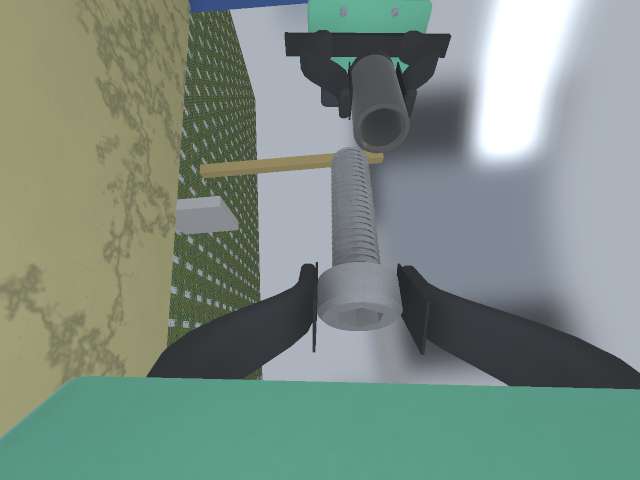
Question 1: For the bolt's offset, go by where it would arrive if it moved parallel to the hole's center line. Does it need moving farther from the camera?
No.
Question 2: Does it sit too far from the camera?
Yes.
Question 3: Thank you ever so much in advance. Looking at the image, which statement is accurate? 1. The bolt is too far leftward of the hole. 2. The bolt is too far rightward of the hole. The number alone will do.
1
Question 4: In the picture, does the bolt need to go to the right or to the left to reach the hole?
It needs to go to the right.
